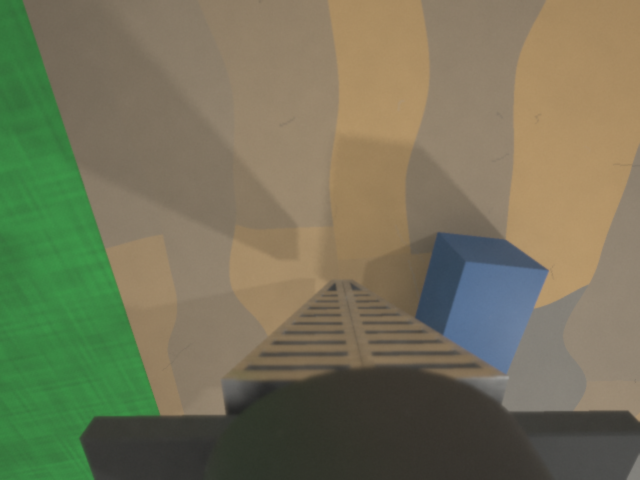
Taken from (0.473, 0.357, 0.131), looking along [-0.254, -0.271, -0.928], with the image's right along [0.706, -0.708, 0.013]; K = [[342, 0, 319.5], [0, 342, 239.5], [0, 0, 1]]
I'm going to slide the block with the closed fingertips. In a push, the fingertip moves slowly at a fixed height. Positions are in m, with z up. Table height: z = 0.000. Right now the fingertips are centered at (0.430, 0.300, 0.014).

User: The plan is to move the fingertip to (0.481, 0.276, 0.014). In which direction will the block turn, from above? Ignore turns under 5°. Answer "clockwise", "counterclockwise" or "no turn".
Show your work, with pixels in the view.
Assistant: The push goes from (341, 296) to (485, 252).
In the view, it goes mostly right.
The center of mass is at (467, 310).
The push's line passes above the center of mass.
Pushing right, above the center of mass, turns it clockwise.
Answer: clockwise
